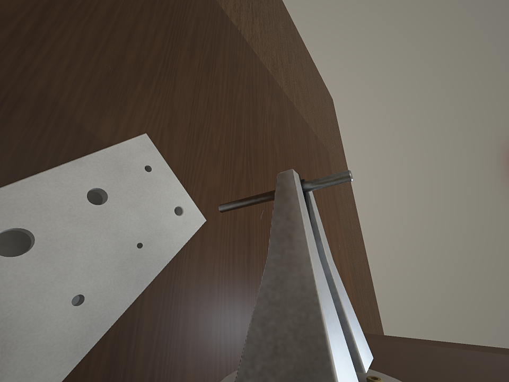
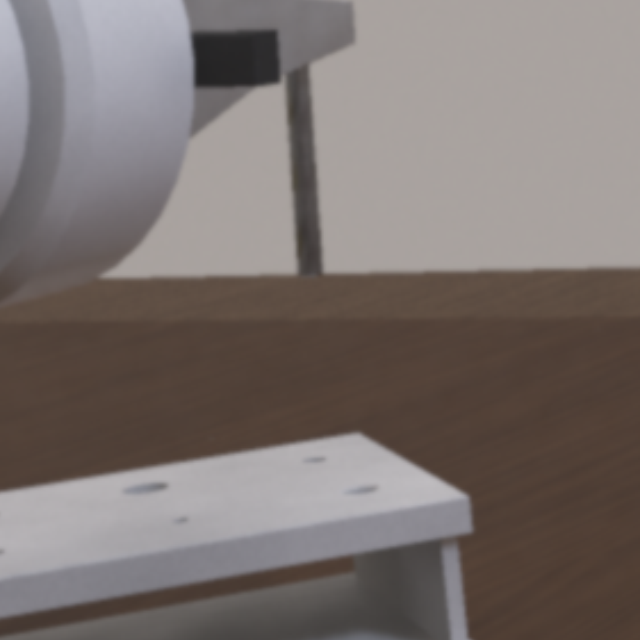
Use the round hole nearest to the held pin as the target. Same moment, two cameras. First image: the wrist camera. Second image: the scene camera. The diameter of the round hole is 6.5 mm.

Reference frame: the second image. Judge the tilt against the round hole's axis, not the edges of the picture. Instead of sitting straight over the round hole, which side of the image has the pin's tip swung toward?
Left

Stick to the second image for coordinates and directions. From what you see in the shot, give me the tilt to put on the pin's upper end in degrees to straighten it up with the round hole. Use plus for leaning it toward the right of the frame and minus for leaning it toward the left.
-2°

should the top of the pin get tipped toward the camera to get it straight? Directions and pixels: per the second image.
no

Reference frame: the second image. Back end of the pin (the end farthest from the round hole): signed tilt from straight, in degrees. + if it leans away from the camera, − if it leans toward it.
-2°

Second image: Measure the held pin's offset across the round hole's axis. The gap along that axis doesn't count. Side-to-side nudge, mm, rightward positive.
4.6 mm

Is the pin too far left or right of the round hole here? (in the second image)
left

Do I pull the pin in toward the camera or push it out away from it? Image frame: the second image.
Push it out away from the camera, 5.8 mm.

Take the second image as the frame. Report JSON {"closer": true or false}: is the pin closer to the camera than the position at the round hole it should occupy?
{"closer": true}

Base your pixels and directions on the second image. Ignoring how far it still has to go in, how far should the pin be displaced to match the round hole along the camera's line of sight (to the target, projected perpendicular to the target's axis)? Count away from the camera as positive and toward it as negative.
+5.8 mm
